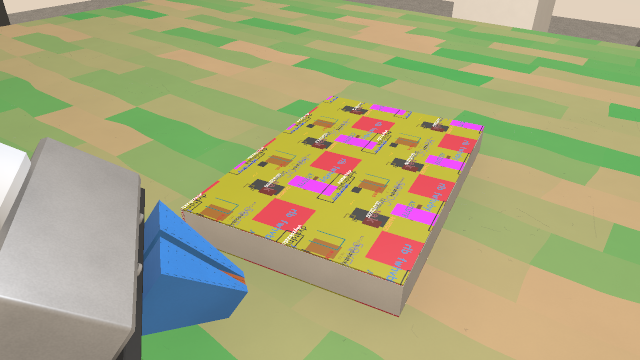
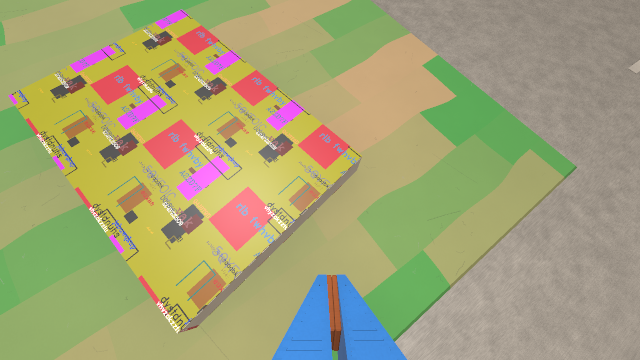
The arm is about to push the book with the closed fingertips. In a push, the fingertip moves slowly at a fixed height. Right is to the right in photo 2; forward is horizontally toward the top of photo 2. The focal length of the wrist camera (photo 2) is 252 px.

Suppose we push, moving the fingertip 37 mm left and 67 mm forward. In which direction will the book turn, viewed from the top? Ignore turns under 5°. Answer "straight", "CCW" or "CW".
CCW
